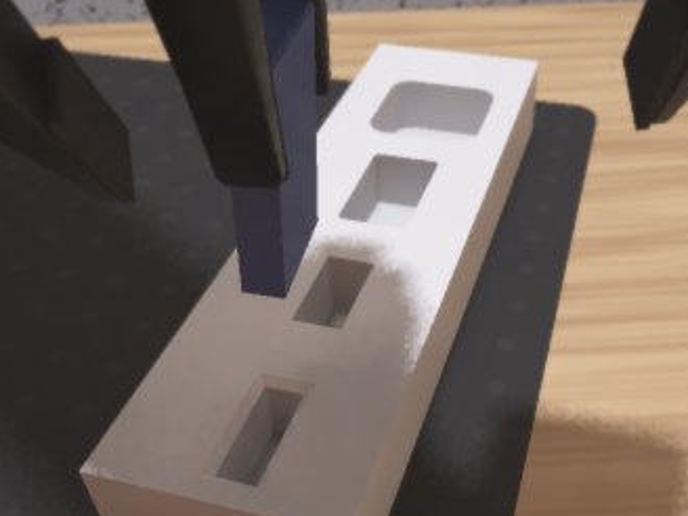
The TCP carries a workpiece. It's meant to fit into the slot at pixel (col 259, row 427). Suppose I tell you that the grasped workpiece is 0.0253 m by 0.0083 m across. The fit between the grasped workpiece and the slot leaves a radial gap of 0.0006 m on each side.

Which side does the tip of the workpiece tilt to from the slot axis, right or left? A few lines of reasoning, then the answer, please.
Tip at (282, 257)
30 mm back along its center line: (273, 112)
If it were straight, that would be at (260, 112)
The difference has a component of 13.3 px right
At about 6.0 px/mm, that's 13.3 / 6.0 = 2.2 mm
Its rear end leans asin(2.2 / 30) = 4° that way, so its tip points left
Answer: Left
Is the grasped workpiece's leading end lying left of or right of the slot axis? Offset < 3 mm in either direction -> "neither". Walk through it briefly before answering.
Tip at (282, 257), slot at (259, 427)
Gap along the axis ≈ 32.6 mm
Pushed straight in, it lands at (300, 376)
Its miss has a component of 48.5 px right
Scale that way ≈ 4.69 px/mm
Offset = 48.5 / 4.69 = 10.3 mm
Answer: Right
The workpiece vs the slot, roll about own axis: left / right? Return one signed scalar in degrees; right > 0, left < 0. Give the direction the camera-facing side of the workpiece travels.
7
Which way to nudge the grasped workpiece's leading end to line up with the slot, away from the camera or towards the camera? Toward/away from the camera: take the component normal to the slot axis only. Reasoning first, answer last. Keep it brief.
Tip at (282, 257), slot at (259, 427)
Gap along the axis ≈ 32.6 mm
Pushed straight in, it lands at (300, 376)
Its miss has a component of 43.0 px away from the camera
Scale that way ≈ 3.34 px/mm
Offset = 43.0 / 3.34 = 12.9 mm
Answer: Towards
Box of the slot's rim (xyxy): [212, 379, 303, 480]
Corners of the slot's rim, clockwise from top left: (263, 379), (303, 388), (255, 480), (212, 470)
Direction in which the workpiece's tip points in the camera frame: [-0.05, 0.69, 0.72]
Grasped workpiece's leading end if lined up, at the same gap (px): (234, 308)
